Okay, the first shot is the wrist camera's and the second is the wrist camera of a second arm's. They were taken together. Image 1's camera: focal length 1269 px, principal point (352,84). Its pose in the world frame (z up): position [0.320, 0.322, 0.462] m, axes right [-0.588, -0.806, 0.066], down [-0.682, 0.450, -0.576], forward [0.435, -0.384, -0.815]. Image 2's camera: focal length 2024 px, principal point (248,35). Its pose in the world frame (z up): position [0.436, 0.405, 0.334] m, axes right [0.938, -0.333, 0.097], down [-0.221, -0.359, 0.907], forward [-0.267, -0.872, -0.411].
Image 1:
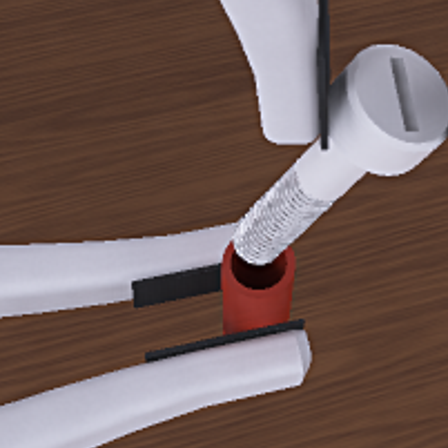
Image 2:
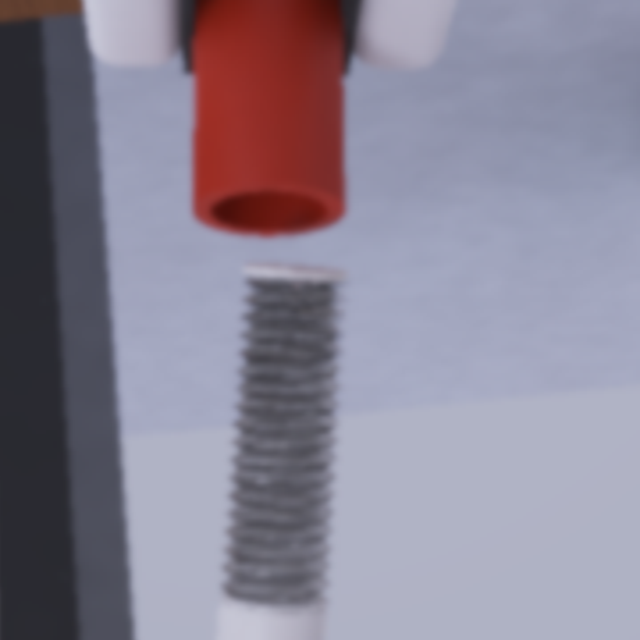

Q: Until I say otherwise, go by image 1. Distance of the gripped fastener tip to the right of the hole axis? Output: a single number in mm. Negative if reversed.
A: -0.7
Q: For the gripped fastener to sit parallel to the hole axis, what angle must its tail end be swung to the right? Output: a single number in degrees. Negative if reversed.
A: -22
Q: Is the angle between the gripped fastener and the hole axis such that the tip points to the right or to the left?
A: left
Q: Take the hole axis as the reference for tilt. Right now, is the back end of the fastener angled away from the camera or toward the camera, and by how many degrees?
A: Away from the camera, 2 degrees
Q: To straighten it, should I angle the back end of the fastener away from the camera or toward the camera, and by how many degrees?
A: Toward the camera, 2 degrees
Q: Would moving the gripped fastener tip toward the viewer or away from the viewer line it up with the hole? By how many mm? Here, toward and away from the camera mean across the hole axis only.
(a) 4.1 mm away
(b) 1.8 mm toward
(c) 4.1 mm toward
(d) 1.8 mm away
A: b
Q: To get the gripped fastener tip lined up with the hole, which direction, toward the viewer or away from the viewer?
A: toward
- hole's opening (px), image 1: (258,263)
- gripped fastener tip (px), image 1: (255,241)
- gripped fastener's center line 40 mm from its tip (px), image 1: (375,122)
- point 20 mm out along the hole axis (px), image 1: (261,210)
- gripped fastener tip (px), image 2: (296,267)
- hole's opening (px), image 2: (269,211)
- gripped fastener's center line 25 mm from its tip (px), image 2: (273,616)
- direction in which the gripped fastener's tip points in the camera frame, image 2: [0.07, -1.00, 0.06]
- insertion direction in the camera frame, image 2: [0.00, -0.91, 0.42]
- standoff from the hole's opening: 4.3 mm
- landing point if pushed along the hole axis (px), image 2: (295,211)
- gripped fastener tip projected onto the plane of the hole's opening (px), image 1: (254,252)
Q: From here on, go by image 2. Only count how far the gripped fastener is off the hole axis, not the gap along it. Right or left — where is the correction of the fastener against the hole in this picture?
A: Left
